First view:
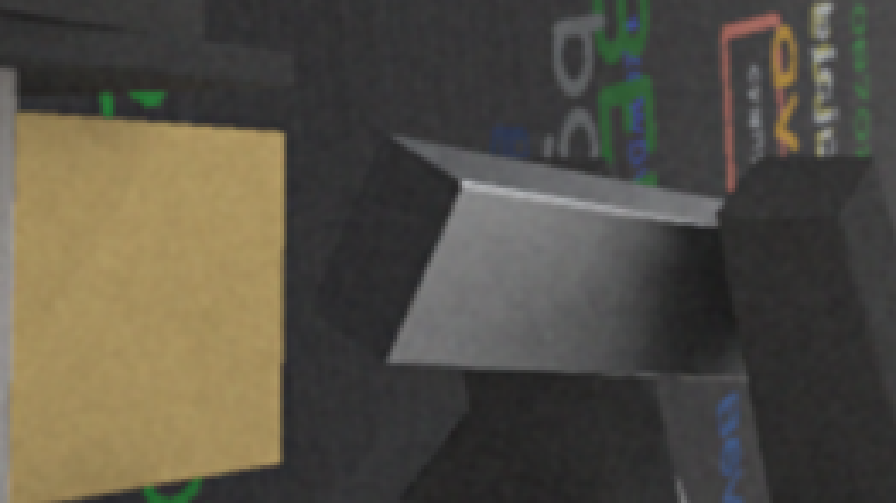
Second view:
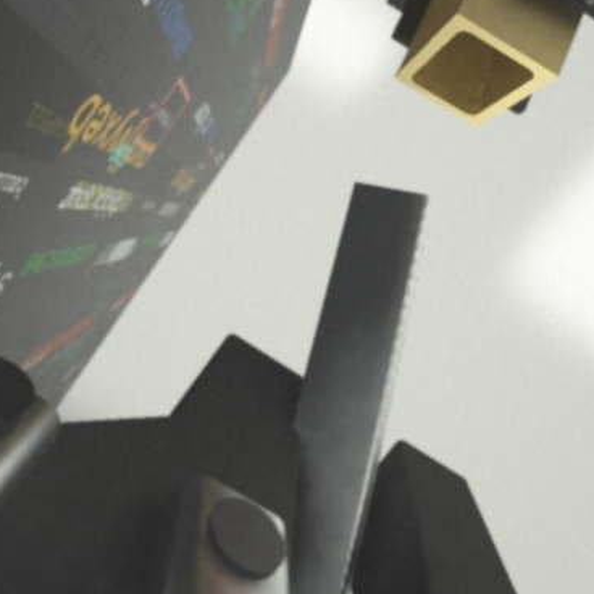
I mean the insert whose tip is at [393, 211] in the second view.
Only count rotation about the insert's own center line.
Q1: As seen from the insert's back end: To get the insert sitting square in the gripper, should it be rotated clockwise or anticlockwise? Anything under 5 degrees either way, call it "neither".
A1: Clockwise
